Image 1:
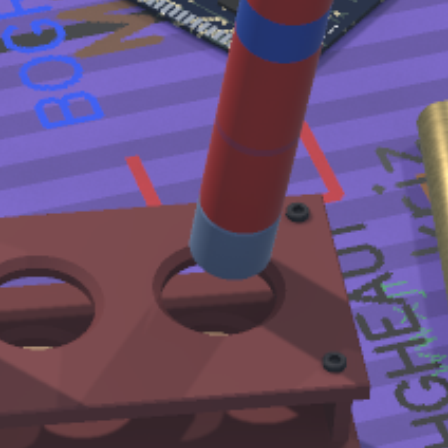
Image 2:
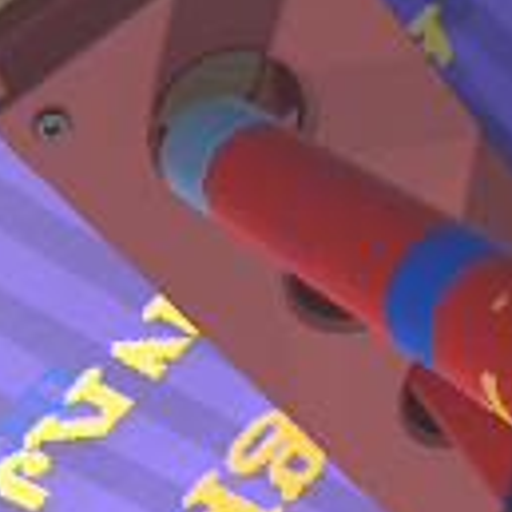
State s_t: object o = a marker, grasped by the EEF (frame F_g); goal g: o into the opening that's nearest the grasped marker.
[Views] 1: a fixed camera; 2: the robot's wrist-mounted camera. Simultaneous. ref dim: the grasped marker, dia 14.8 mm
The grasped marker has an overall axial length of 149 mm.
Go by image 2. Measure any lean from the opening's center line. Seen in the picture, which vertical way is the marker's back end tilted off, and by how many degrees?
Up, 8°
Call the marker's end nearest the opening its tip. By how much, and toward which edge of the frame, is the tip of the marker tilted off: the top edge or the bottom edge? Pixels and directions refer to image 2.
8° toward the bottom edge
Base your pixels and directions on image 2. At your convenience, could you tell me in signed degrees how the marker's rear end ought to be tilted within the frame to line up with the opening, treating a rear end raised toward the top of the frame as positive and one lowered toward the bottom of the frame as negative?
-8°
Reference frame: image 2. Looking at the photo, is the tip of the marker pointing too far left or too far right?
It's pointing too far left.
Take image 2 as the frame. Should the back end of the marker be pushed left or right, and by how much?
Left, 8°
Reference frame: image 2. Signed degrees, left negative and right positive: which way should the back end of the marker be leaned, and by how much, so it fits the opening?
-8°
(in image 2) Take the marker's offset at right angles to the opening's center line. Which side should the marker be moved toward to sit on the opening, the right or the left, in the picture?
right
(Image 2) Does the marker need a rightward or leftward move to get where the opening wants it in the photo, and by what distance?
Rightward, 4.8 mm
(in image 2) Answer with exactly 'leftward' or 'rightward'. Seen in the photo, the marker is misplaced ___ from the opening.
leftward
